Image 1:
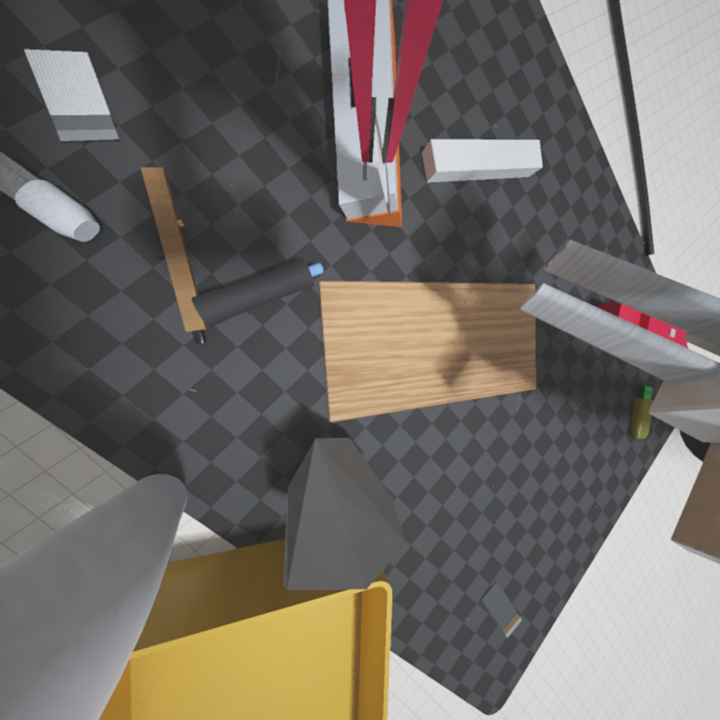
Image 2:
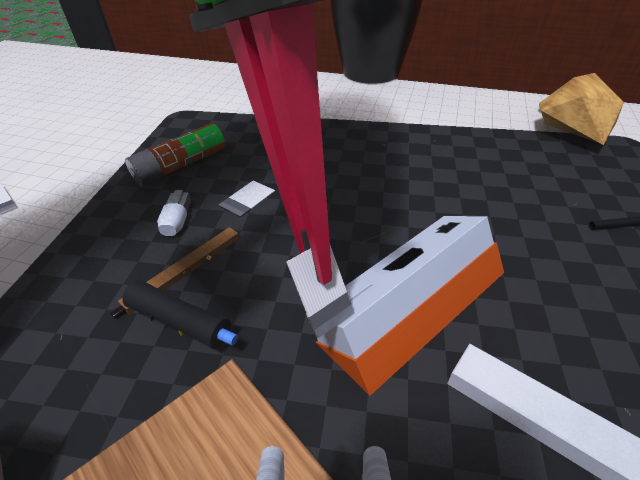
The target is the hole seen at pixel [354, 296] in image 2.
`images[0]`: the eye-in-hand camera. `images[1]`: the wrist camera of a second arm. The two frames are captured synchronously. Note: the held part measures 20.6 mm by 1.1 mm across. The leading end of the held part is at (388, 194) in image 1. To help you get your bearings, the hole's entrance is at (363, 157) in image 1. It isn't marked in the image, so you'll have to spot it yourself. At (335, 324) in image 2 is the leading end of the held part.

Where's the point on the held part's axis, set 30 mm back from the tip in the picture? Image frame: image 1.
(377, 142)

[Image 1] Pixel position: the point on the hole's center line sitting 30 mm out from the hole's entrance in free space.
(346, 98)

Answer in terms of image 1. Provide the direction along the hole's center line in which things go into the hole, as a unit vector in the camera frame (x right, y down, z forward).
[0.24, -0.08, 0.97]

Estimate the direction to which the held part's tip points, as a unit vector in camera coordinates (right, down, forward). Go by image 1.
[0.25, -0.03, 0.97]

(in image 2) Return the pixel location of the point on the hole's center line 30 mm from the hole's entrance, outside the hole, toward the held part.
(332, 238)

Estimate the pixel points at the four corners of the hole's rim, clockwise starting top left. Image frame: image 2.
(336, 308), (369, 284), (372, 284), (339, 309)

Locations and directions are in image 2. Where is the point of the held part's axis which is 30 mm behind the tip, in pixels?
(311, 260)

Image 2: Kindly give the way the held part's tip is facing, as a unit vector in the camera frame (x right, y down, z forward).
[0.32, 0.90, 0.29]

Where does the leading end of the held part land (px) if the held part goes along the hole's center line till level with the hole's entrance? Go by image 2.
(336, 327)

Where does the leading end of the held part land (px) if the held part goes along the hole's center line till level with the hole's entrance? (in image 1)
(388, 195)

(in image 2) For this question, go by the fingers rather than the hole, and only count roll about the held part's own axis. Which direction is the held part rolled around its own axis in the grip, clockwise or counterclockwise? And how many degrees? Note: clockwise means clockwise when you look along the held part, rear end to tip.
counterclockwise, 6°

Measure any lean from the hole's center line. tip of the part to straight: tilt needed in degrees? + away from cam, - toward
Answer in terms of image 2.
+2°

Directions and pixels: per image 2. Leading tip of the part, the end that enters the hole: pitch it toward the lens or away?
Away

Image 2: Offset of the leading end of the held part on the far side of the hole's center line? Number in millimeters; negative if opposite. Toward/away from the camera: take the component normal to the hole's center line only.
-20.0

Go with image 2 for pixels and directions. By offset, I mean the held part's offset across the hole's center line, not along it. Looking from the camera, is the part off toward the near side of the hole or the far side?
Near side

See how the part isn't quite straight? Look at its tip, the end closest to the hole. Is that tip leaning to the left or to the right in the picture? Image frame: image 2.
Left

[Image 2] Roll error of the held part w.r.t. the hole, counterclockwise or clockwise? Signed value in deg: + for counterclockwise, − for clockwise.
2

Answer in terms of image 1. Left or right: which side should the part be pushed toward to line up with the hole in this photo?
left

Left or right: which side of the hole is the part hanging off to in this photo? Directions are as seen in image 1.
right
